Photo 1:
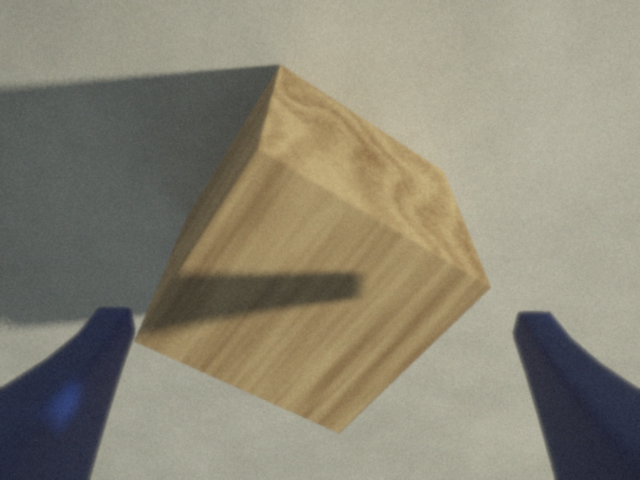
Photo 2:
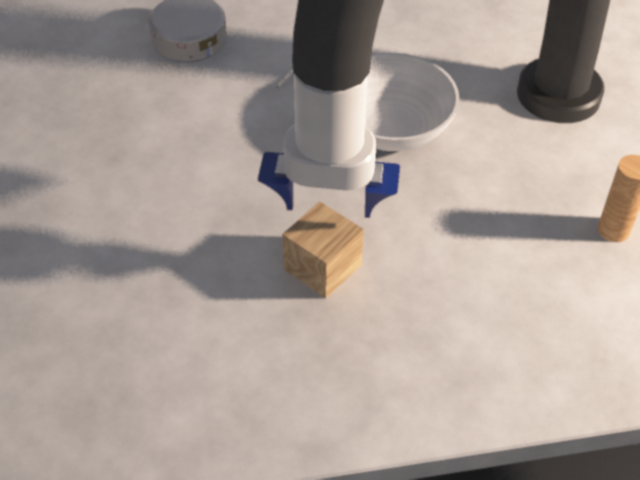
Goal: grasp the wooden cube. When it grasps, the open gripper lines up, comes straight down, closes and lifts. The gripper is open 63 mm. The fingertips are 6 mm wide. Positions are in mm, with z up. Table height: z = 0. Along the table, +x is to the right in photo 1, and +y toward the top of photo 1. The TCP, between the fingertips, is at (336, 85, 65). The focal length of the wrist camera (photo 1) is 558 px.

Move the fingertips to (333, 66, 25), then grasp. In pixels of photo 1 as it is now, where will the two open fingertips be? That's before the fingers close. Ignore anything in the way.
(181, 270) and (438, 272)

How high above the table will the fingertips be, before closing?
25 mm

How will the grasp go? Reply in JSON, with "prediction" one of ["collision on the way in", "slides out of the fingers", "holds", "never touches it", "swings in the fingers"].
{"prediction": "collision on the way in"}
